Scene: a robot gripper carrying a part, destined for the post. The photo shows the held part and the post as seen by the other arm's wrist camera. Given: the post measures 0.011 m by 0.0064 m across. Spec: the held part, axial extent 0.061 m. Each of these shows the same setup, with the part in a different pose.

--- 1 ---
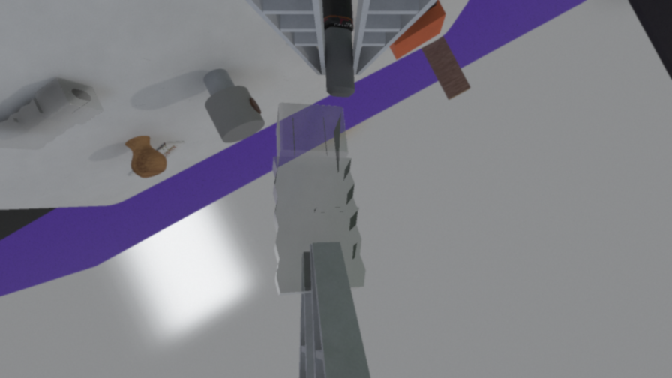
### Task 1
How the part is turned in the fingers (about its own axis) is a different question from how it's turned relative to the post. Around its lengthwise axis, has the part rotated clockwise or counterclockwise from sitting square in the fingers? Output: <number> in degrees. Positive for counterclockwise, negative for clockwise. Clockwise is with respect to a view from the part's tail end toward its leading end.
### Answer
3
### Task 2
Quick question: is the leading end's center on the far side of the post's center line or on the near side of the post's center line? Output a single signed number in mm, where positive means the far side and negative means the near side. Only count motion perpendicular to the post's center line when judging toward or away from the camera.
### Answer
-2.0

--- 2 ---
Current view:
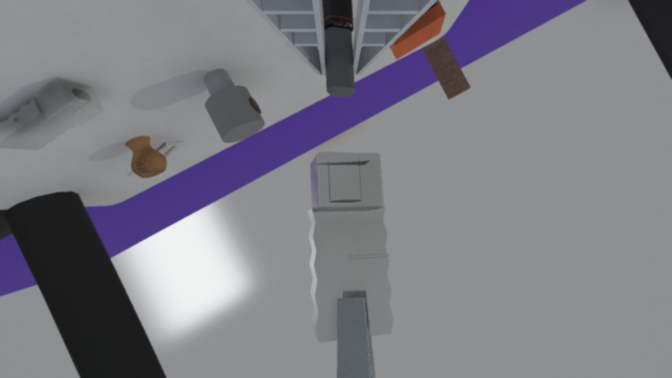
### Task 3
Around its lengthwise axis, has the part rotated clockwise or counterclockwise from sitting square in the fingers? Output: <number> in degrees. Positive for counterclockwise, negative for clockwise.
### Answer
-21
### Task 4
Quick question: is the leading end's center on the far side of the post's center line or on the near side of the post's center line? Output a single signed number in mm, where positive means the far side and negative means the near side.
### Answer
-0.1

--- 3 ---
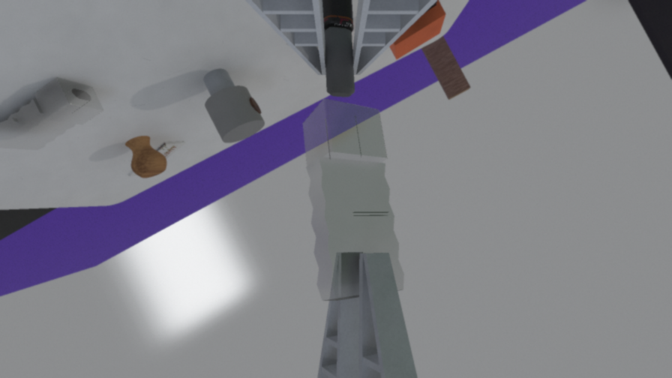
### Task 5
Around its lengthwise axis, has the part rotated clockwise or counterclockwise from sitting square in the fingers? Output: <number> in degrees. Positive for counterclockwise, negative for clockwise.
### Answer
0
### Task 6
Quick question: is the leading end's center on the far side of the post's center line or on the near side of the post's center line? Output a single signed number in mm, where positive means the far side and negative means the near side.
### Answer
-6.0

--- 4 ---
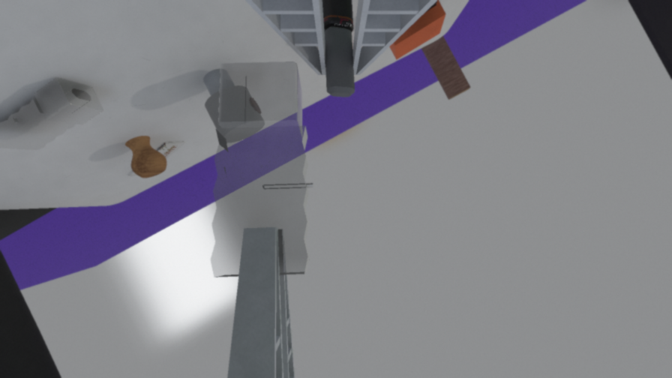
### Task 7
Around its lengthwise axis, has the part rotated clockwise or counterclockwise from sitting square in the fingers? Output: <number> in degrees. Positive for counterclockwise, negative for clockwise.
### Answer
1
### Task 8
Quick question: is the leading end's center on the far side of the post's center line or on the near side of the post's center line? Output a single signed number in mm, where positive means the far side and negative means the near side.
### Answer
-16.9

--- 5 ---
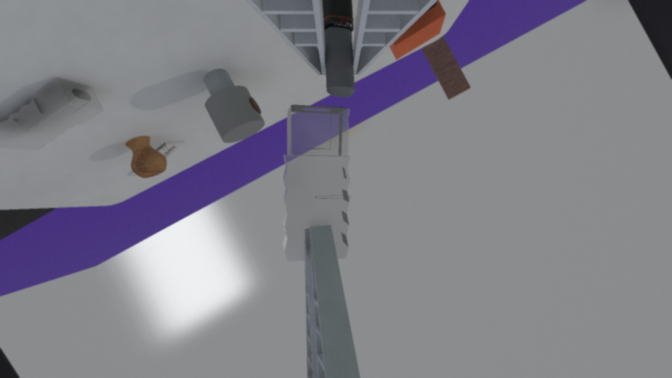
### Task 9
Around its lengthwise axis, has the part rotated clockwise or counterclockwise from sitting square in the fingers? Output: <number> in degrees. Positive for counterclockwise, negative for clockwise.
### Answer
0
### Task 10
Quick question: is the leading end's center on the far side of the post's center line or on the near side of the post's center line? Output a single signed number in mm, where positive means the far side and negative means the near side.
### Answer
7.3

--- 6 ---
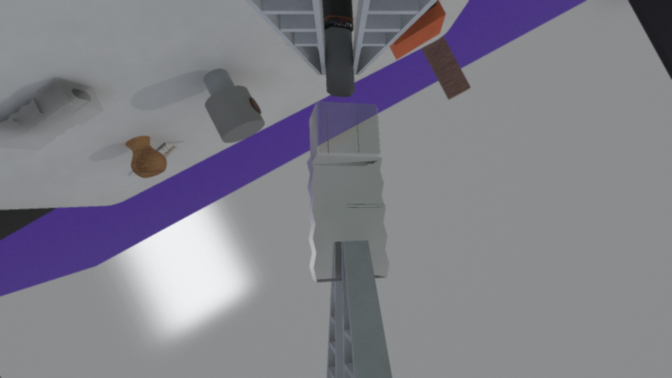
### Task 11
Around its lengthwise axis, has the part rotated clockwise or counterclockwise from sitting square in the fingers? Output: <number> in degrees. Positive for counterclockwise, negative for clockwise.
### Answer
0
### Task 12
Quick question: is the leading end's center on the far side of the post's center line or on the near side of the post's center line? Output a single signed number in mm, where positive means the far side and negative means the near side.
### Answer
0.0

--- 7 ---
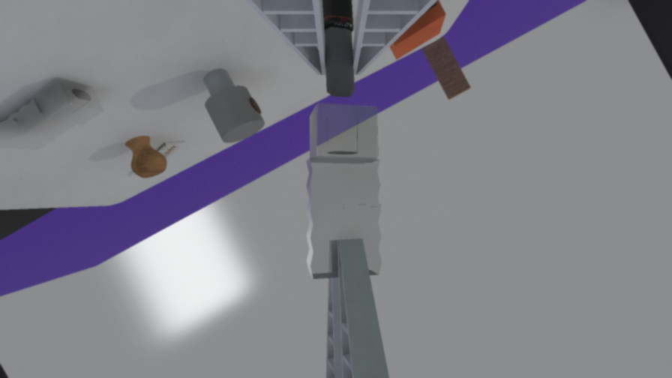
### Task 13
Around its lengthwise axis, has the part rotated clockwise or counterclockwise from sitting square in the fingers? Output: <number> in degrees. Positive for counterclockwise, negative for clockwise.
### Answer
0
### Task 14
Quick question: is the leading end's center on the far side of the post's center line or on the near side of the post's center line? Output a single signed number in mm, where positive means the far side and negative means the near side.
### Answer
0.0

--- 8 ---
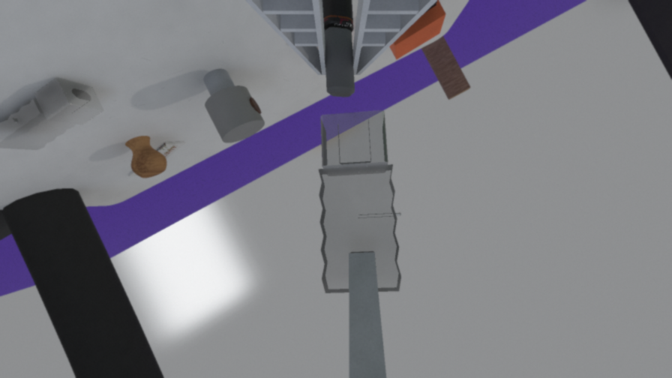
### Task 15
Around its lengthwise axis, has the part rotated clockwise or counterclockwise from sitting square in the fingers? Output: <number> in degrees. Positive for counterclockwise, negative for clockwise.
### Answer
0
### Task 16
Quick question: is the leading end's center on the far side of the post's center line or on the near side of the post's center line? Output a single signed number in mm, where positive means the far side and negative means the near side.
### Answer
-0.2
